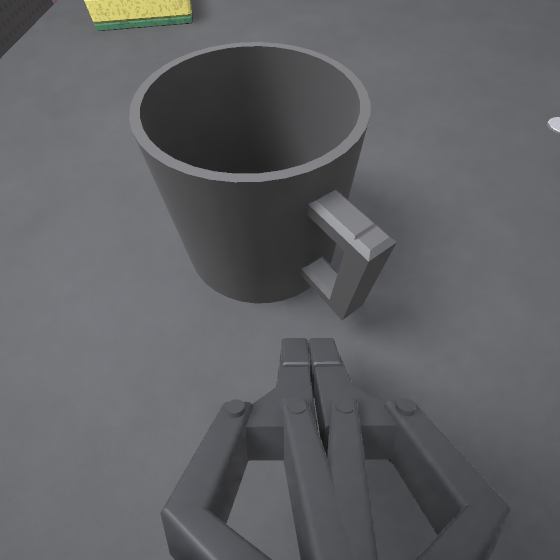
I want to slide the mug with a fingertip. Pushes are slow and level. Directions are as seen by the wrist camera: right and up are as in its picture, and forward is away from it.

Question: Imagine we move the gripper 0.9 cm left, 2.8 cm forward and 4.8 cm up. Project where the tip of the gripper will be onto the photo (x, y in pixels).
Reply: (281, 232)

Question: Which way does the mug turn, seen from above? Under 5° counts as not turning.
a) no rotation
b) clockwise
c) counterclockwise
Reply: a
